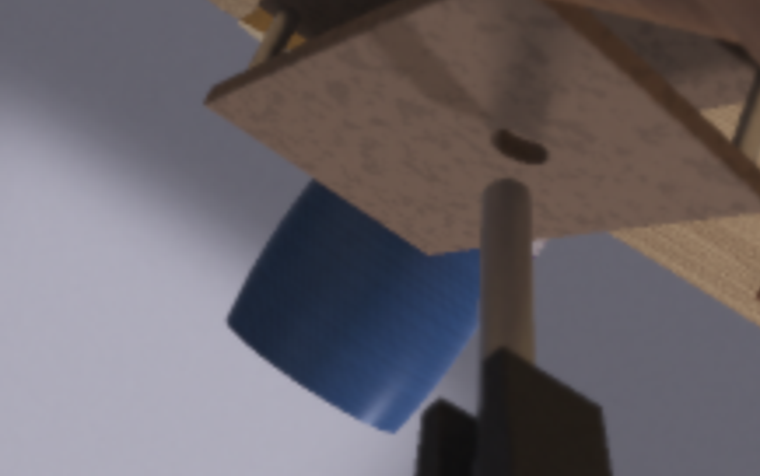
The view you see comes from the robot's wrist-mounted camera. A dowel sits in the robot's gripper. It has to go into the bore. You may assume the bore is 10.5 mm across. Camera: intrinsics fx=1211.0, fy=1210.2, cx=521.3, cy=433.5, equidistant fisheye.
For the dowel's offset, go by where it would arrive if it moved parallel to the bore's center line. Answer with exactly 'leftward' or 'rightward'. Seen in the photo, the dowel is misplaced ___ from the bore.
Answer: rightward

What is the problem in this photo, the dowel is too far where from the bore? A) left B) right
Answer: B

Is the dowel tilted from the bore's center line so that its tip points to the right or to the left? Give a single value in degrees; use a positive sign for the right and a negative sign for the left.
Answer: -13

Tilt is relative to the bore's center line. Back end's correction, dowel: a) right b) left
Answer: b

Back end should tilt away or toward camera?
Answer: away

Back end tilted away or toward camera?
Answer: toward

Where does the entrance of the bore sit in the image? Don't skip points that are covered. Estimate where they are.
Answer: [519, 147]

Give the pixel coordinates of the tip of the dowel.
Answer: [506, 198]

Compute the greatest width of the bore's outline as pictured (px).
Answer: 63 px

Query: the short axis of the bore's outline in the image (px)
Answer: 28 px

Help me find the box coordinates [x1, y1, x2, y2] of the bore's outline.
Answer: [489, 129, 548, 164]

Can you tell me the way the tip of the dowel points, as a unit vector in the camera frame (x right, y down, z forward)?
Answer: [-0.01, -0.75, 0.66]

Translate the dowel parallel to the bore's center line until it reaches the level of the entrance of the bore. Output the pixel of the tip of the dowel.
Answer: [526, 152]
